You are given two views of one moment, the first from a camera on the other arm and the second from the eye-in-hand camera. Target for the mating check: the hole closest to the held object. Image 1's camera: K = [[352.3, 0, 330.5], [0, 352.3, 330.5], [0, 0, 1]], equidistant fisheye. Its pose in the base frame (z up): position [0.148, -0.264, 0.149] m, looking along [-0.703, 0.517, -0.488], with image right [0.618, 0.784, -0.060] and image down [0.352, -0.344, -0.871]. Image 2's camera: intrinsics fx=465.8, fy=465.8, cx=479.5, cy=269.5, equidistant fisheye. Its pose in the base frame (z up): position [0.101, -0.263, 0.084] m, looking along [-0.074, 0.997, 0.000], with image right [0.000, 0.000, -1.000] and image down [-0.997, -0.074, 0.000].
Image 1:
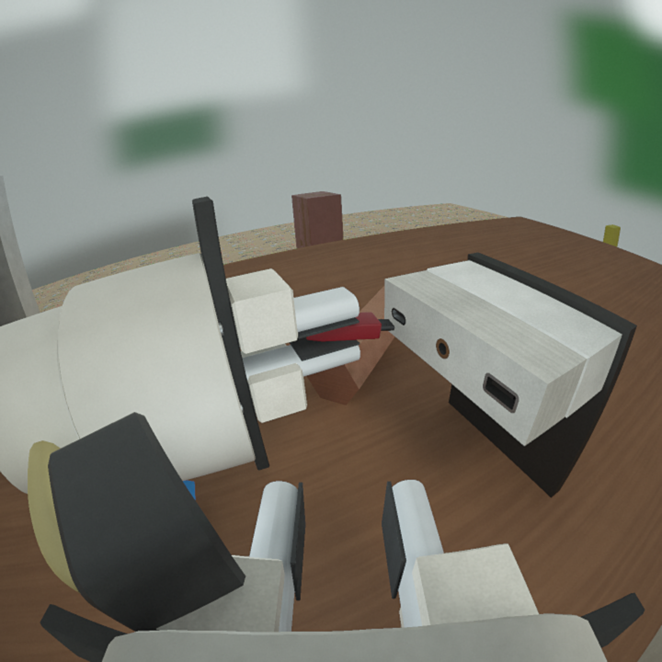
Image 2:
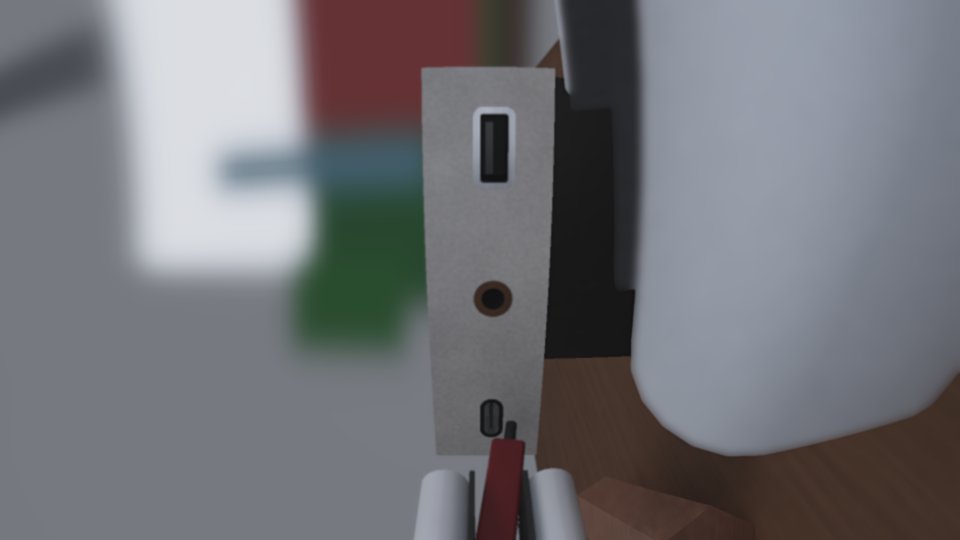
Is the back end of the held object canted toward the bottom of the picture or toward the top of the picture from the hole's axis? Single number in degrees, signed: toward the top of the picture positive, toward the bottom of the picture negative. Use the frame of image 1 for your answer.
+12
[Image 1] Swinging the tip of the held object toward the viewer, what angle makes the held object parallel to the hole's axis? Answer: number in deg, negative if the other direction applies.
-5
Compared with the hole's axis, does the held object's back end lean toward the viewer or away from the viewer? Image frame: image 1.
Away
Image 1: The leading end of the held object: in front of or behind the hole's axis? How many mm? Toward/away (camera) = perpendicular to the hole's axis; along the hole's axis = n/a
4 mm behind
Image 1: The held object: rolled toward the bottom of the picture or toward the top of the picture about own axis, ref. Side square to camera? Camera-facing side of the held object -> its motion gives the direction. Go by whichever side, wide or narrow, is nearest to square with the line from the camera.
Down
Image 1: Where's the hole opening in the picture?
x=398, y=316
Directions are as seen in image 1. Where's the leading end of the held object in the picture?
x=391, y=324
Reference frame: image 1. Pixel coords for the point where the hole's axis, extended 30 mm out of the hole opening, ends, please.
x=333, y=334
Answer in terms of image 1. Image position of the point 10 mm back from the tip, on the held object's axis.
x=369, y=325
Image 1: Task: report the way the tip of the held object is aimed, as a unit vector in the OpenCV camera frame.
[0.97, -0.04, 0.23]
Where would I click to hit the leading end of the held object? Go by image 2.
x=511, y=431
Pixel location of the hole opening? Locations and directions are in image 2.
x=491, y=418
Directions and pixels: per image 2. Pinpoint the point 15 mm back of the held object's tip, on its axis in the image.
x=504, y=486
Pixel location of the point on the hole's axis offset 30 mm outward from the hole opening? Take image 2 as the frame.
x=494, y=519
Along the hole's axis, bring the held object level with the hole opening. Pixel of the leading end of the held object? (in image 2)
x=510, y=426
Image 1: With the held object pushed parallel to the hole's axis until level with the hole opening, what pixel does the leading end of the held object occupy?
x=395, y=323
